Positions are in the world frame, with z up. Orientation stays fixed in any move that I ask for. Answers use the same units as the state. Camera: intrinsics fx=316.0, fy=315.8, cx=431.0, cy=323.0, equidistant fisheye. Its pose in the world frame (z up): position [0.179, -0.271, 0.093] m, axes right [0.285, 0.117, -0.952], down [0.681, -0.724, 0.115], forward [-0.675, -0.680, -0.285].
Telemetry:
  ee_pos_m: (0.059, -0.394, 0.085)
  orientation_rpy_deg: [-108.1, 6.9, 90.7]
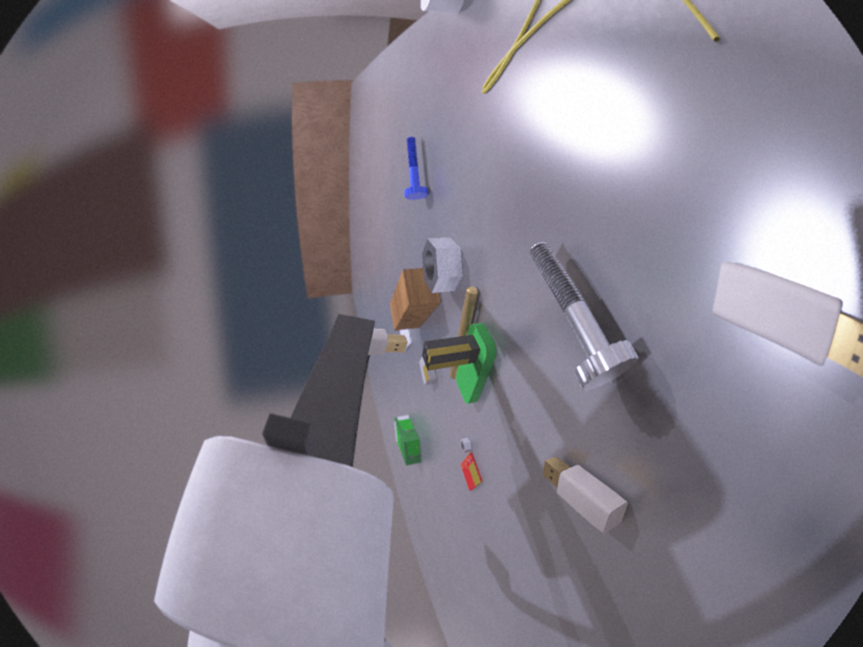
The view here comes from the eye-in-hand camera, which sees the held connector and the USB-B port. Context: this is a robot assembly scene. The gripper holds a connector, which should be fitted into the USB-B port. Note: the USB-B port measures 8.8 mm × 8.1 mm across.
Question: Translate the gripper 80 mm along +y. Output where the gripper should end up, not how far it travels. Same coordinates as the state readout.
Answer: (0.059, -0.314, 0.085)
